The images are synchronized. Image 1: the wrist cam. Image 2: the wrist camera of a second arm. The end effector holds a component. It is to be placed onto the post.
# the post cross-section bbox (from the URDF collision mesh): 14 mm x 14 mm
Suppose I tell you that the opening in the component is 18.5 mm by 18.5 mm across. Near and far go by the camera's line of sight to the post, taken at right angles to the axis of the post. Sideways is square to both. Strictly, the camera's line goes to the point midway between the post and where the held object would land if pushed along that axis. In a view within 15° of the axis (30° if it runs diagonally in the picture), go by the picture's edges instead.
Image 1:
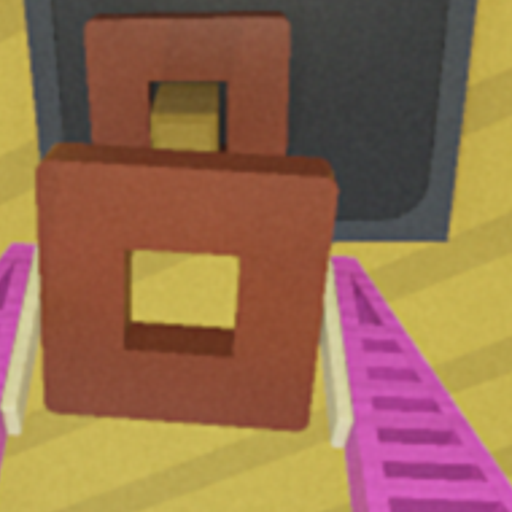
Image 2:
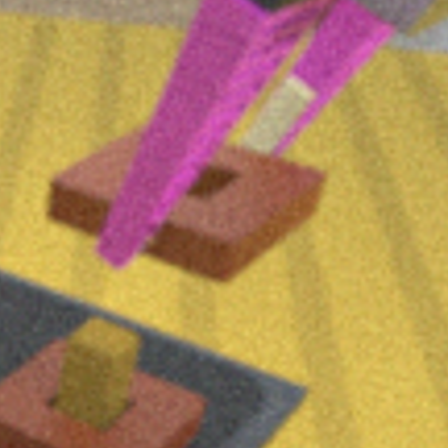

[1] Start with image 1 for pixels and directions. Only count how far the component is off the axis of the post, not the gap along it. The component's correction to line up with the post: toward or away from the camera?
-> Toward
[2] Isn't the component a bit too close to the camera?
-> No
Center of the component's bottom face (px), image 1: (184, 277)
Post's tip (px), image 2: (104, 332)
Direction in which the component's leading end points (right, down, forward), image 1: [0.07, -0.40, 0.91]
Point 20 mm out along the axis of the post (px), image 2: (118, 265)
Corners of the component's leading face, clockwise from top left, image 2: (41, 219), (143, 157), (319, 212), (224, 286)
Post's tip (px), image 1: (184, 148)
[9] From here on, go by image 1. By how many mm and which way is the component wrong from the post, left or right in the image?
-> 3.2 mm right
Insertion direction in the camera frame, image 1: [0.04, -0.42, 0.91]
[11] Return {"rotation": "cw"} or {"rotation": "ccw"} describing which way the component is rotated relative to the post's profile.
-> {"rotation": "cw"}
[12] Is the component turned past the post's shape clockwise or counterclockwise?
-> clockwise
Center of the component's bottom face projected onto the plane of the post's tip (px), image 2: (149, 347)
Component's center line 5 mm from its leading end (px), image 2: (184, 196)
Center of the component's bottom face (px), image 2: (180, 215)
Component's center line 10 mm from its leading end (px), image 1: (180, 303)
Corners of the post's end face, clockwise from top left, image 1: (157, 123), (209, 123), (209, 172), (159, 172)
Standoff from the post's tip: 37.5 mm
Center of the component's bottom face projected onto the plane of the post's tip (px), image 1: (192, 201)
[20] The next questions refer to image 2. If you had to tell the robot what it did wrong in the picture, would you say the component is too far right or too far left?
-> I'd say it's too far right.
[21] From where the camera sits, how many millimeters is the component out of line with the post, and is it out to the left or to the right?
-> 11.7 mm, to the right
